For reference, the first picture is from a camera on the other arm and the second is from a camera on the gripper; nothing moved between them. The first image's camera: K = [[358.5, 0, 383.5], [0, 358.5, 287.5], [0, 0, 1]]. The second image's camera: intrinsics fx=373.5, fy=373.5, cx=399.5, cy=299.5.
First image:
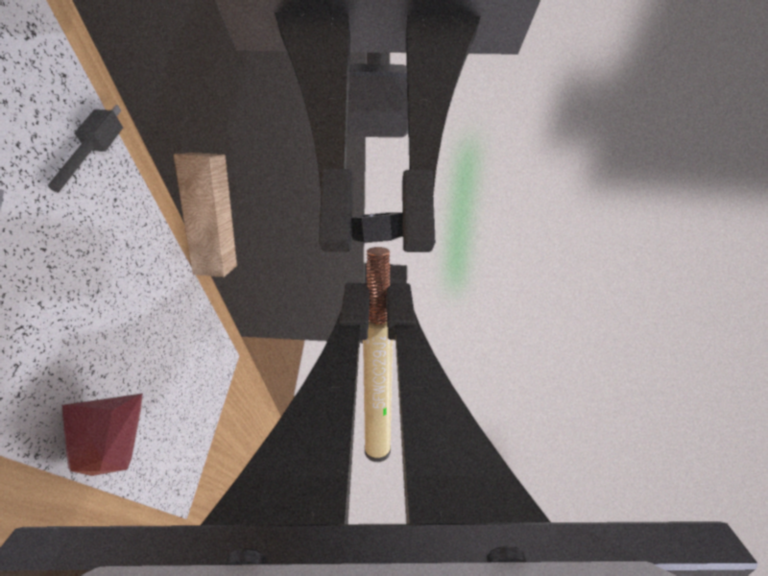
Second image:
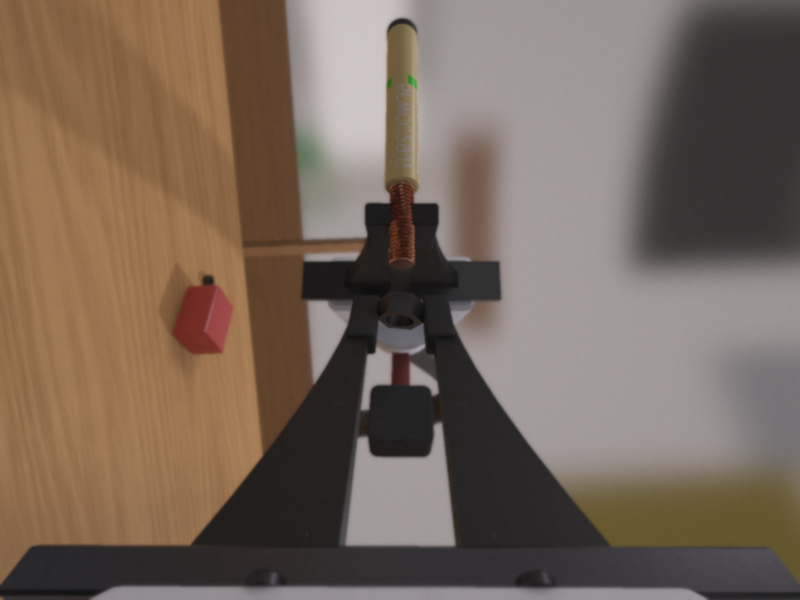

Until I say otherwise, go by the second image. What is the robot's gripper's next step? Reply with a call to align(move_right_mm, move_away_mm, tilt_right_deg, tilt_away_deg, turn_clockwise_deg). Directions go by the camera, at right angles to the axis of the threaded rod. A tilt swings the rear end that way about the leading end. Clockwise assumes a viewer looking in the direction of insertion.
align(0.0, -12.4, 6, 10, 0)
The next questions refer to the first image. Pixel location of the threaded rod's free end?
(378, 250)
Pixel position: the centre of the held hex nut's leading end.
(378, 238)
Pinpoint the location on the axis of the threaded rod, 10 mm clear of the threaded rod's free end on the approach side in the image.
(378, 220)
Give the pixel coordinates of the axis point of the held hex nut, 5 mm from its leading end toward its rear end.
(376, 221)
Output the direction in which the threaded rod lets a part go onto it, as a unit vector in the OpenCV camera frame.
[-0.01, 0.90, 0.43]
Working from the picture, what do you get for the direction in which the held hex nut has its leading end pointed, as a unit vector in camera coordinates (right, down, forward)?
[0.09, 0.96, 0.27]
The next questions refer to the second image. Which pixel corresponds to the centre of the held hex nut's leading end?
(401, 301)
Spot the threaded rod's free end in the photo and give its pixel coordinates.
(401, 264)
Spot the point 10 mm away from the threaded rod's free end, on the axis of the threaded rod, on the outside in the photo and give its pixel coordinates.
(401, 296)
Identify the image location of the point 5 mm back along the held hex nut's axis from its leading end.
(400, 315)
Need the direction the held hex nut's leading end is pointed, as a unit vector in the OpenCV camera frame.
[0.10, -0.89, 0.45]
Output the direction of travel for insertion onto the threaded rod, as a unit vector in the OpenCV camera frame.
[0.00, -0.95, 0.30]
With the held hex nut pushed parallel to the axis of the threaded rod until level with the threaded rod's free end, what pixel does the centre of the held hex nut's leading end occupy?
(401, 279)
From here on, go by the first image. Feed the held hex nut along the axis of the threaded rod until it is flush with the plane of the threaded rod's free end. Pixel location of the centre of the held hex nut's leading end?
(378, 264)
